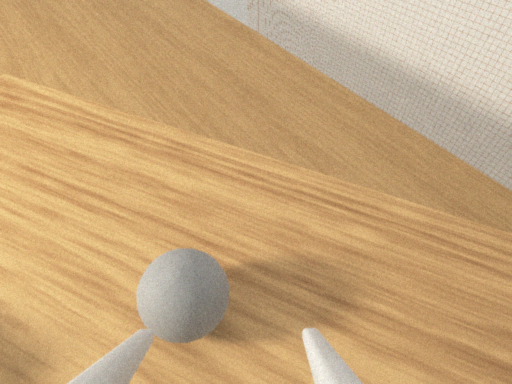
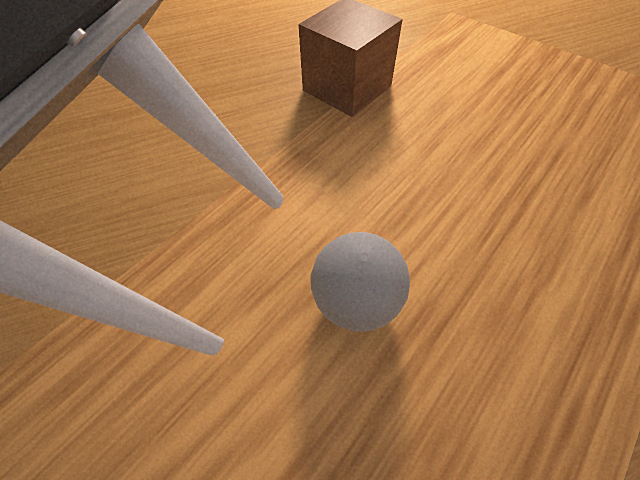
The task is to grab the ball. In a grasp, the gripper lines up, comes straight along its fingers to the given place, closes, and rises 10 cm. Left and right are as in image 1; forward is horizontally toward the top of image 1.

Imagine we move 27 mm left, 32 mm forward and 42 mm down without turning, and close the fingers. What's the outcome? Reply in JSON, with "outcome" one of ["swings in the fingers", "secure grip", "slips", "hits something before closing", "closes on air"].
{"outcome": "secure grip"}

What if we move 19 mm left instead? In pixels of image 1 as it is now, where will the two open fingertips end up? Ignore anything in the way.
[96, 335] and [245, 334]

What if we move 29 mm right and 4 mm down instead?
[239, 339] and [384, 338]

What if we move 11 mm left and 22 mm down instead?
[139, 353] and [268, 352]
